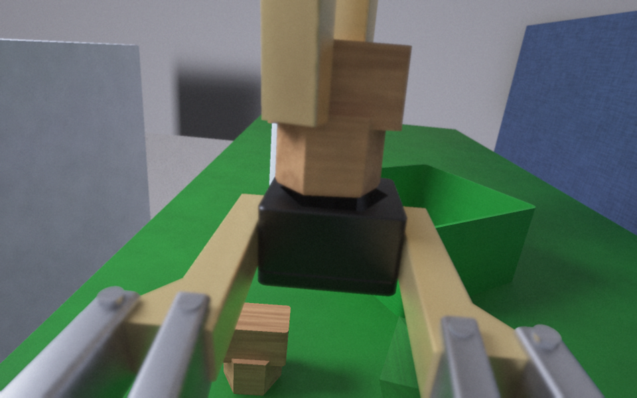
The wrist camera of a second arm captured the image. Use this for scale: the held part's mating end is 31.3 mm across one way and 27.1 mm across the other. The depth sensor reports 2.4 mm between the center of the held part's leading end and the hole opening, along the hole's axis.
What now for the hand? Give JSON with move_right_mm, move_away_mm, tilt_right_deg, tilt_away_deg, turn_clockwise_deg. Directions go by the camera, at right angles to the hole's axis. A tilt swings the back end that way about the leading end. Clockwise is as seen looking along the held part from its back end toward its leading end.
{"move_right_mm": 2.0, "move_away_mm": 1.4, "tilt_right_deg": 0, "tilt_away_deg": -5, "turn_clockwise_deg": 7}
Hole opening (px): (333,191)
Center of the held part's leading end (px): (327,184)
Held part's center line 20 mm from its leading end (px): (332,116)
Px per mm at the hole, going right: 3.3
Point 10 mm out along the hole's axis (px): (336,159)
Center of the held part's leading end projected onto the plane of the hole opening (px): (327,192)
